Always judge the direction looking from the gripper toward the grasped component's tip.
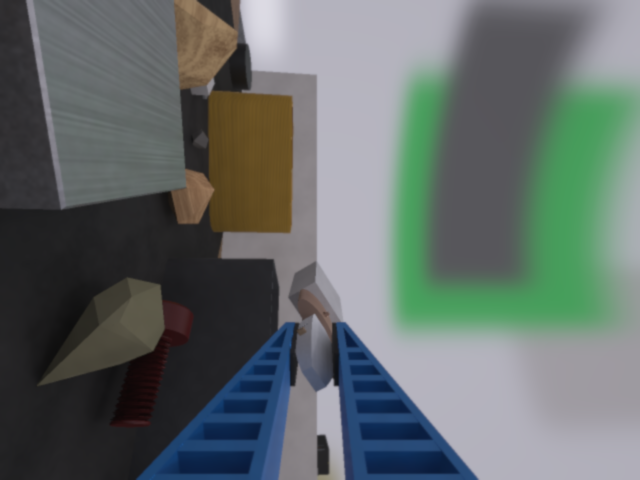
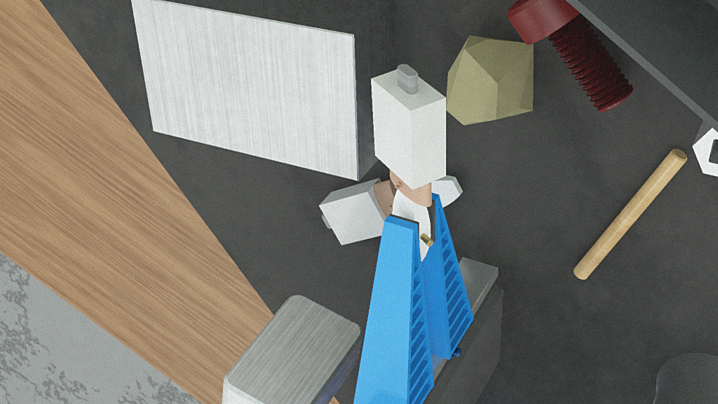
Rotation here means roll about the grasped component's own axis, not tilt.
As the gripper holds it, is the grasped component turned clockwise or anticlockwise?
Anticlockwise
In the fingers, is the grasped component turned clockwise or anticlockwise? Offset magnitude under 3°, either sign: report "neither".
Anticlockwise
